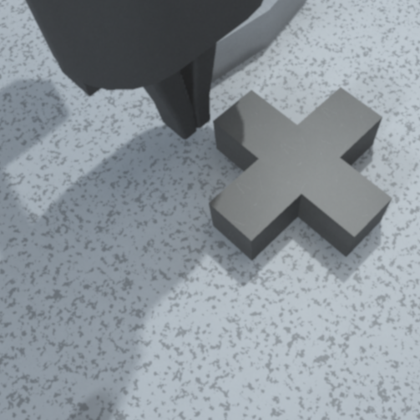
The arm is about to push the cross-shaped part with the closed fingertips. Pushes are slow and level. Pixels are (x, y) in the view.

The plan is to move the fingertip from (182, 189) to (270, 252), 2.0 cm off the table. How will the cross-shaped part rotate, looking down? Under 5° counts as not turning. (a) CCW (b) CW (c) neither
a
